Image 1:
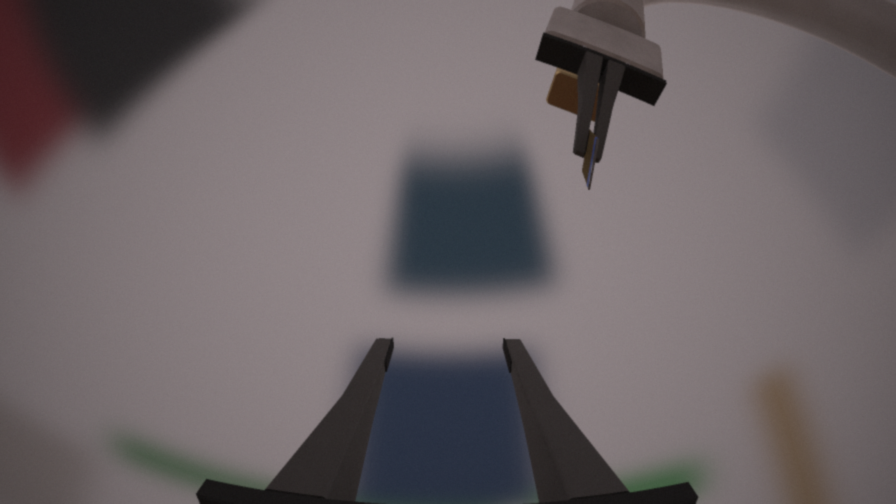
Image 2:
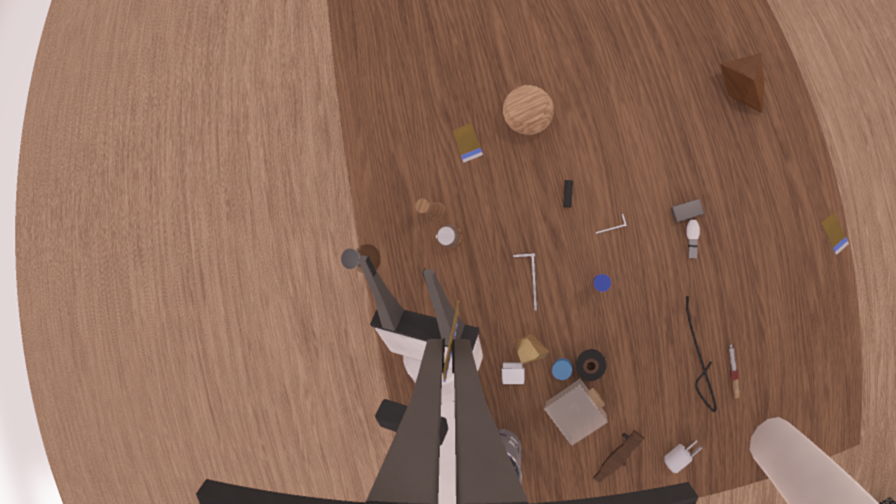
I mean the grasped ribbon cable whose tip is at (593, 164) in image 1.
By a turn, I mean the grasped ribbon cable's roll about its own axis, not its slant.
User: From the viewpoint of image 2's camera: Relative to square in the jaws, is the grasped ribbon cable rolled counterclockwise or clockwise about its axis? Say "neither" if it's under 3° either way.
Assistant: Clockwise

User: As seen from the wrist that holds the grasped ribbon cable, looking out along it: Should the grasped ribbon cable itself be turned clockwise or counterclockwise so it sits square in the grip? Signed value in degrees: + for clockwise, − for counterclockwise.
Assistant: -11

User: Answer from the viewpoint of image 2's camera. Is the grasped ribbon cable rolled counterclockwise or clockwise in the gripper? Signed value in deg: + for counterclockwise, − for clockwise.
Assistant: -11

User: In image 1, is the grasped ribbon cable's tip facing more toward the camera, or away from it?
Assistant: Toward
